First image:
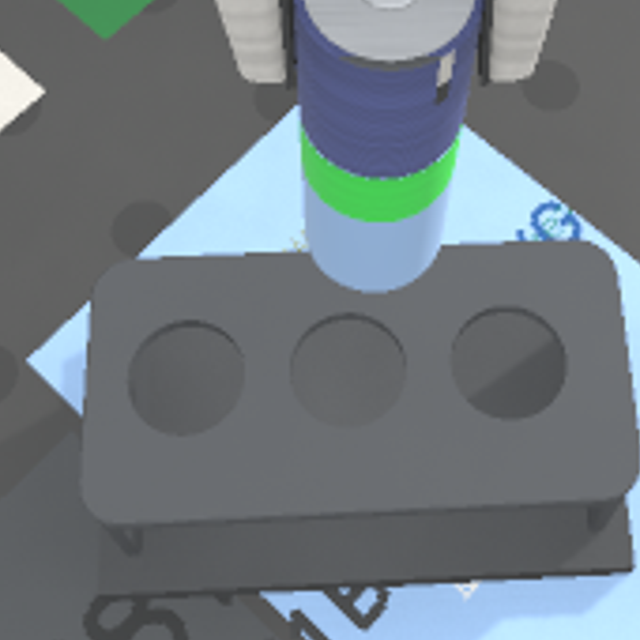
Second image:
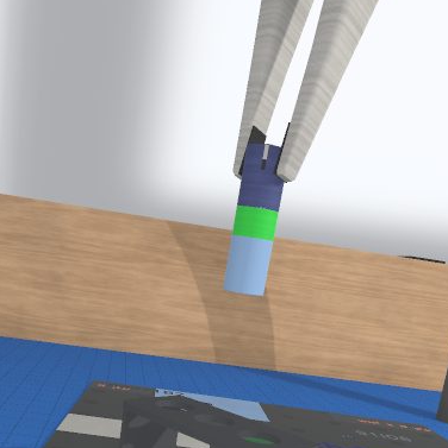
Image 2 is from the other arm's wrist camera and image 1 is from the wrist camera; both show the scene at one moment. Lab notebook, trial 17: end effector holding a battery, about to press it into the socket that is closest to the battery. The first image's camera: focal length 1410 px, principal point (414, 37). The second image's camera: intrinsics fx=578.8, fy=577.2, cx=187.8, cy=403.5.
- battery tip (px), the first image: (373, 226)
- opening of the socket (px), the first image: (348, 369)
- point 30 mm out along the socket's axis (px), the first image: (343, 317)
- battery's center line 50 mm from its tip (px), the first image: (383, 71)
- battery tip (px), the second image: (242, 292)
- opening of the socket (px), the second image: (214, 420)
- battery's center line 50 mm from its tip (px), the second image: (260, 191)
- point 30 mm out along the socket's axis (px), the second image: (222, 366)
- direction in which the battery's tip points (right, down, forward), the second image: [-0.15, 0.95, 0.26]
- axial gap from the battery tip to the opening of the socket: 70.5 mm
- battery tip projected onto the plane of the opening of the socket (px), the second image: (221, 423)
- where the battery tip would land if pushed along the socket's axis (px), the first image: (377, 368)
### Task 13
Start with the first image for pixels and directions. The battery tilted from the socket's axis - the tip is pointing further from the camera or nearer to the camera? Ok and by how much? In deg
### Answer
further, 1.2°
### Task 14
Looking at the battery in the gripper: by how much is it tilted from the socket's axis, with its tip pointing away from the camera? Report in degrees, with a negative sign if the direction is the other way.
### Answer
1.2
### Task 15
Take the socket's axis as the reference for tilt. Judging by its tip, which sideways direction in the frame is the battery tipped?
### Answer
Left
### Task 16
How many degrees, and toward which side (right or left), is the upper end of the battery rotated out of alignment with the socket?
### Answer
1.9° to the right
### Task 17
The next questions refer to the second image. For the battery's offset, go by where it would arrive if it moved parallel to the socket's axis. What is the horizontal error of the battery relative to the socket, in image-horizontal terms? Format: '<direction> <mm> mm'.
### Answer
right 4.3 mm
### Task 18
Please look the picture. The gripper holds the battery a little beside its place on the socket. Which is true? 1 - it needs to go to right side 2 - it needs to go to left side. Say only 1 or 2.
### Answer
2
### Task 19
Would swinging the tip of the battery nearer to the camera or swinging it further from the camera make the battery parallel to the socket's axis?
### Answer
nearer
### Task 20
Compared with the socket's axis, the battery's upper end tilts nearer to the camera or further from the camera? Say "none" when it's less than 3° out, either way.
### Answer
none
